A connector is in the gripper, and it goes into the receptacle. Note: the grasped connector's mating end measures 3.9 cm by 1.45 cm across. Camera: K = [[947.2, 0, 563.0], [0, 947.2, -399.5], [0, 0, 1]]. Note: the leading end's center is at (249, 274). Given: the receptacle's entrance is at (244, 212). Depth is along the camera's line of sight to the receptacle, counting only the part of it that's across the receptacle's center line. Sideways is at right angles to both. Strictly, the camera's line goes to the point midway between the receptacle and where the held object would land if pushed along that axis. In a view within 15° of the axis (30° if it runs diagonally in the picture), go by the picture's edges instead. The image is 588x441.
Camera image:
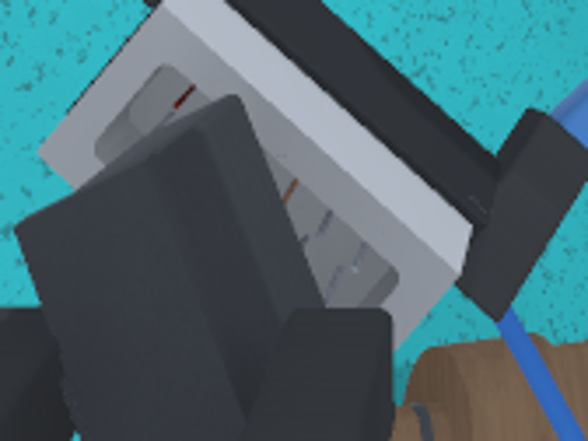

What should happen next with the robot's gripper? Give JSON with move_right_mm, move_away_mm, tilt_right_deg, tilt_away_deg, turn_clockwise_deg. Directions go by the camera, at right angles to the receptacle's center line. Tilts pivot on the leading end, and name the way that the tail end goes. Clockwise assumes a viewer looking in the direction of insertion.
{"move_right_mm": -4.4, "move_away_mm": -2.1, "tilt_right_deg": 5, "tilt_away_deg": 4, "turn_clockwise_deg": -22}
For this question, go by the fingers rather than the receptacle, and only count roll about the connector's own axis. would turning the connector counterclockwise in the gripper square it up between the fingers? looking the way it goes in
no
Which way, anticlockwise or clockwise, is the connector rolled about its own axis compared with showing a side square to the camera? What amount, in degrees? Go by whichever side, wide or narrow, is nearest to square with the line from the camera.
clockwise, 25.8 degrees
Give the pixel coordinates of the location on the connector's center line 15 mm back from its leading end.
(186, 359)
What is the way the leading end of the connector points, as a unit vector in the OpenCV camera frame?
[0.10, 0.13, 0.99]
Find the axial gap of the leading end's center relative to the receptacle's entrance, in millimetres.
5.0 mm
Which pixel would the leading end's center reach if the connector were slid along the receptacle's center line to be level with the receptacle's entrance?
(265, 247)
